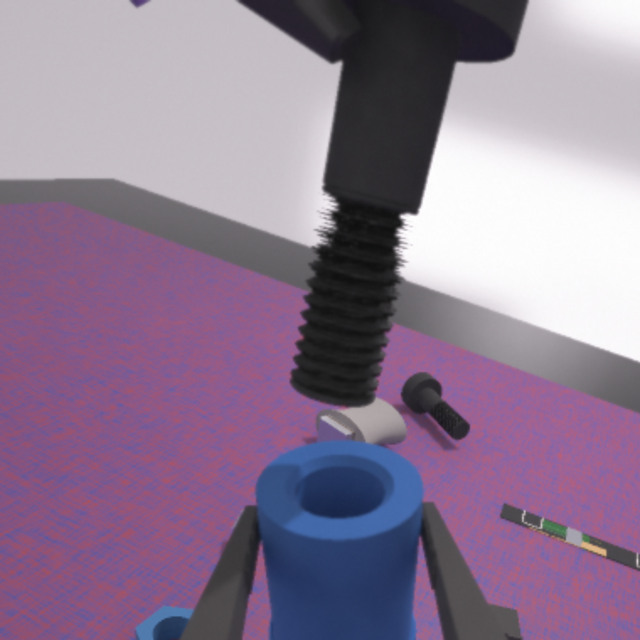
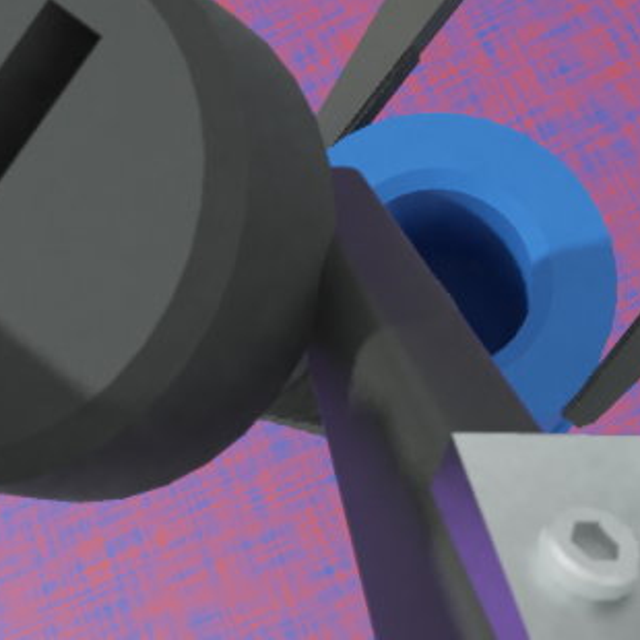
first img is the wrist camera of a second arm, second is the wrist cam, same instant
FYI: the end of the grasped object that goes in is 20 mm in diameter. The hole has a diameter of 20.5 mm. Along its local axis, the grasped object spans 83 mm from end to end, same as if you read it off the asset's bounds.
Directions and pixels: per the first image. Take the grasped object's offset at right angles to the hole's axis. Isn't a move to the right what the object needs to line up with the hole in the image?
Yes
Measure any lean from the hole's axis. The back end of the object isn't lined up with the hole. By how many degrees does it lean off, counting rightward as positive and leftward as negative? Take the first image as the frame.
+13°
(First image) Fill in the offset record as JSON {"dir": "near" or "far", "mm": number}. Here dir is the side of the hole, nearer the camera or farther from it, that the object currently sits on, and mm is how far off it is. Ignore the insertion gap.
{"dir": "far", "mm": 11.9}
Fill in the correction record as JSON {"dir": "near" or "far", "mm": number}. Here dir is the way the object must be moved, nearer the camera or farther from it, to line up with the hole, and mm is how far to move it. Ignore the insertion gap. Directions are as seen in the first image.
{"dir": "near", "mm": 11.9}
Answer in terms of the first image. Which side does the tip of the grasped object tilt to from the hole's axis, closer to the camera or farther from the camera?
Closer
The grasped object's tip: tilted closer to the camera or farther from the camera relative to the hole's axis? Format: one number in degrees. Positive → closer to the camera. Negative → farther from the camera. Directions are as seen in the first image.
9
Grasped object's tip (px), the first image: (332, 392)
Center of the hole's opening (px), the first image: (340, 484)
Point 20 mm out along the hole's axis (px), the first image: (338, 404)
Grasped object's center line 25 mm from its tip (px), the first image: (356, 274)
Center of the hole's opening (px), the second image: (438, 275)
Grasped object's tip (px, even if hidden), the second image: (374, 348)
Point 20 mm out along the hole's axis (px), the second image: (435, 244)
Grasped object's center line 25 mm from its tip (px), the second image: (285, 312)
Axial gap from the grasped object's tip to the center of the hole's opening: 1.67 cm
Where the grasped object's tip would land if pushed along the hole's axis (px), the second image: (381, 365)
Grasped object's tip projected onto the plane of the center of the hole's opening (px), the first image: (334, 455)
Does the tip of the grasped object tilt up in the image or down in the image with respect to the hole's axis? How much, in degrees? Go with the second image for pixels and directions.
1° down
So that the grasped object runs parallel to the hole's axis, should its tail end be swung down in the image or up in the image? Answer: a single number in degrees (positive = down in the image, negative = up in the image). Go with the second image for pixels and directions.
1
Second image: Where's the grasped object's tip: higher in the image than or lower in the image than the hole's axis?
Lower
